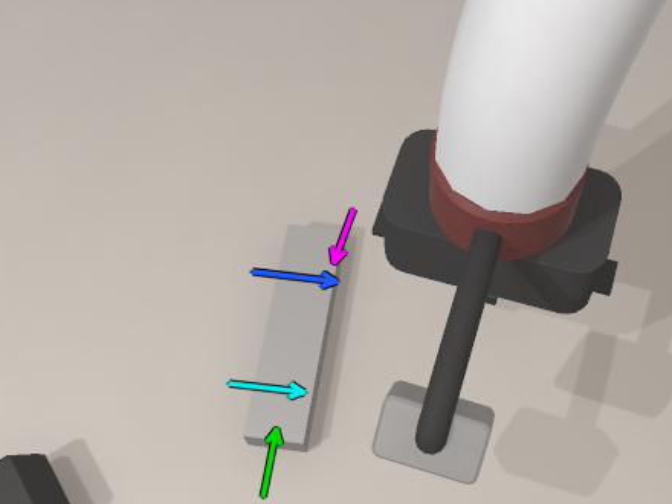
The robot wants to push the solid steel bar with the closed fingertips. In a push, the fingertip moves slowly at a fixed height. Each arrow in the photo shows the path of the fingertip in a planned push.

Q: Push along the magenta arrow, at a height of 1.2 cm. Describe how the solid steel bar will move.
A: It slides along with almost no turn.
